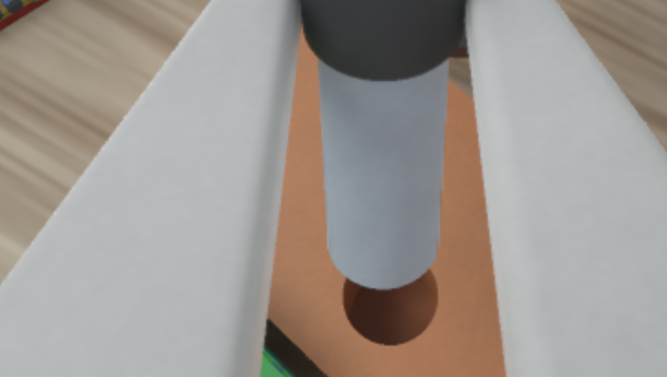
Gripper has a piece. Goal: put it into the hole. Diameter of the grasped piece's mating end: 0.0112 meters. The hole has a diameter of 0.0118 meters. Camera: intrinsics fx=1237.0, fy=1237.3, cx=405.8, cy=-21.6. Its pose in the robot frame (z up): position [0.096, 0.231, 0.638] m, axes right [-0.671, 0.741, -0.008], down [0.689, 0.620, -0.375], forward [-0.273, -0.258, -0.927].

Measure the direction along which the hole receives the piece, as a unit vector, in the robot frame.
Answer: [0.00, 0.00, -1.00]

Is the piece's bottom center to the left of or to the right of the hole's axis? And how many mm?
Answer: 0 mm

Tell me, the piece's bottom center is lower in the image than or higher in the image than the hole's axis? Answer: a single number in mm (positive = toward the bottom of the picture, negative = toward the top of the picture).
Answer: -1

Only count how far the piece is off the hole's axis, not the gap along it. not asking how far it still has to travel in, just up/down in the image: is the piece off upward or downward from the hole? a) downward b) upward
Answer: b

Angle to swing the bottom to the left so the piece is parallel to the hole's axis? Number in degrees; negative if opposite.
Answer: -1

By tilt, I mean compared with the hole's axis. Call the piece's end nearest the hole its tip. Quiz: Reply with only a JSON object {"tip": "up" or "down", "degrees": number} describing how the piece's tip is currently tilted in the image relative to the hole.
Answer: {"tip": "down", "degrees": 24}

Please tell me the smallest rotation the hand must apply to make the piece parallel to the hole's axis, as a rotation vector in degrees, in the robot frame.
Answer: [-15, 19, 0]

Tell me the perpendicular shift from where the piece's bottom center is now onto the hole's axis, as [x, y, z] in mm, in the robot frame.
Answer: [0.6, 0.7, 0.0]
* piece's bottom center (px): (383, 245)
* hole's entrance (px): (390, 295)
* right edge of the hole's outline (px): (438, 295)
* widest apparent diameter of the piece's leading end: 99 px
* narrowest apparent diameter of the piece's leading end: 84 px
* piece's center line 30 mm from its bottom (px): (383, 42)
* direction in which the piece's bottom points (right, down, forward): [-0.01, 0.72, 0.70]
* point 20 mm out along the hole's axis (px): (386, 270)

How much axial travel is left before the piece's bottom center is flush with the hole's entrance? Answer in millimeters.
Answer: Can't tell exactly when looking along the axis: about 17 to 34 mm. A look from the side would settle it.
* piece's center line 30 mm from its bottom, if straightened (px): (373, 178)
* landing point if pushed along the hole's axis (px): (389, 288)
